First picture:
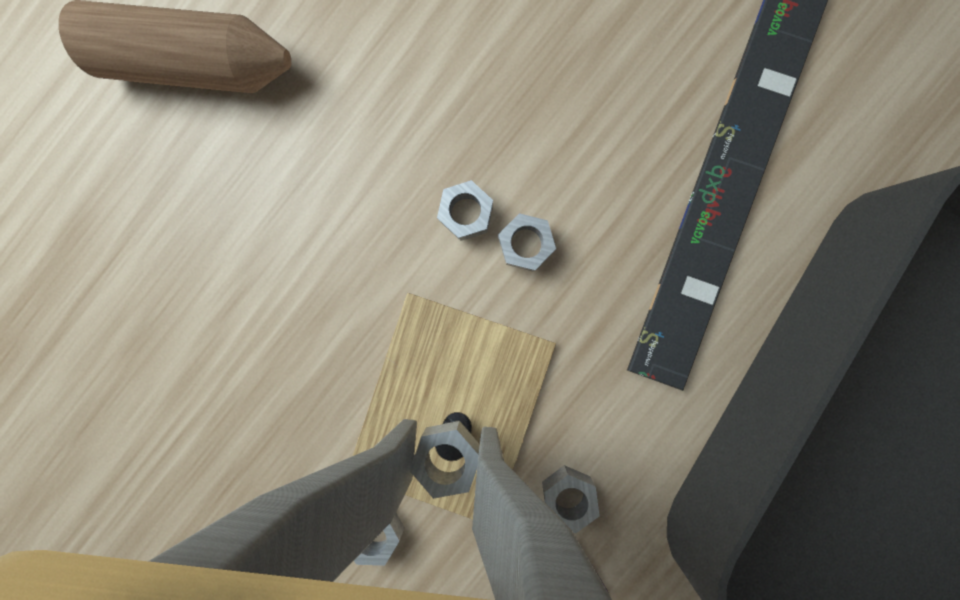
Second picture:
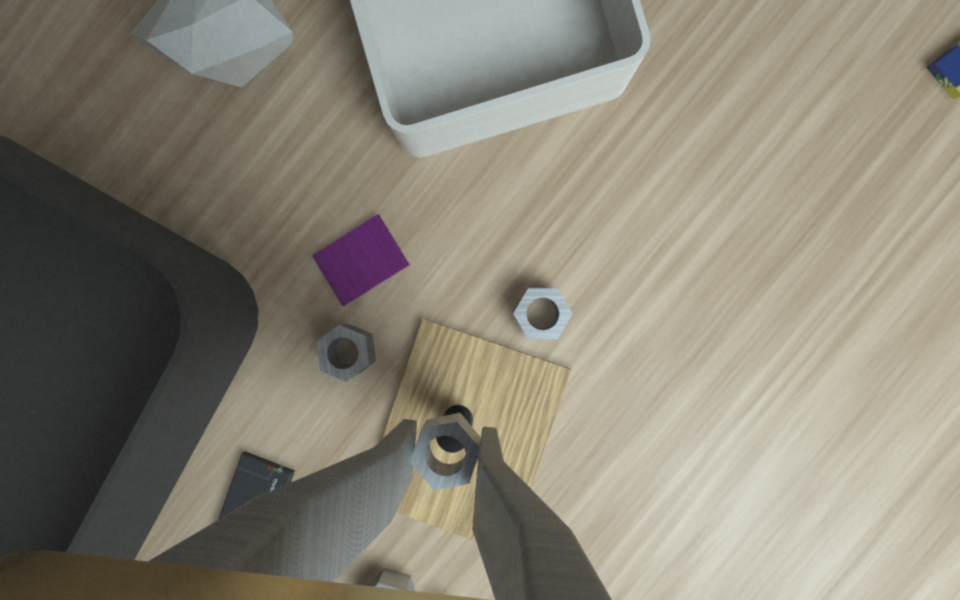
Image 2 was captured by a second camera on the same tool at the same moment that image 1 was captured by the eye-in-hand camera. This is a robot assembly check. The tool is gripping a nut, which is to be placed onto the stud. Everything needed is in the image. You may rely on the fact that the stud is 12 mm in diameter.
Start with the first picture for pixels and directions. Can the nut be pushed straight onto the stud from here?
Yes. It's lined up and straight, so guide it straight on.
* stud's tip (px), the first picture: (451, 445)
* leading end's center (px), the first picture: (448, 452)
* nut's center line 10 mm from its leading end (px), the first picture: (444, 464)
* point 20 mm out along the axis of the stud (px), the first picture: (443, 466)
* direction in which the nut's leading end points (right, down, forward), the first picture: [0.04, 0.00, 1.00]
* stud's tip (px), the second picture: (452, 436)
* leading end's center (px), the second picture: (449, 444)
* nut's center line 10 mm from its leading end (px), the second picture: (445, 455)
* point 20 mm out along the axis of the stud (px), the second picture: (445, 457)
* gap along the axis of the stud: 8.3 mm
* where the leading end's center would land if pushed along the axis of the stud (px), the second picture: (451, 437)
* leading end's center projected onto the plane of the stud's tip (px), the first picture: (451, 444)
